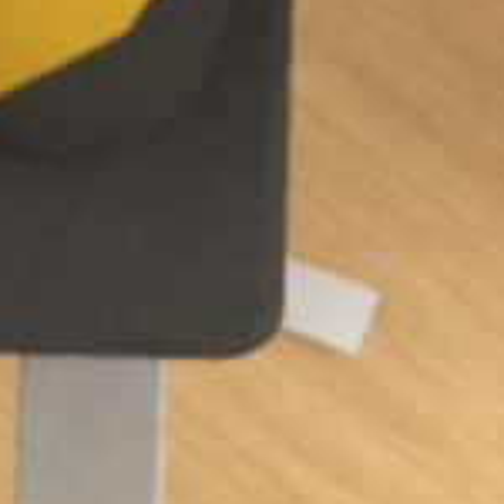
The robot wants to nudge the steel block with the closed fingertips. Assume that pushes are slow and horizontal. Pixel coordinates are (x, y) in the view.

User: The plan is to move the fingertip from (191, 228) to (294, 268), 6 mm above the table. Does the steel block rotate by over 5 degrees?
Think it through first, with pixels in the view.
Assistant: In the view, it goes mostly right.
The center of mass is at (313, 302).
The push's line passes above the center of mass.
Pushing right, above the center of mass, turns it clockwise.
Answer: Yes.
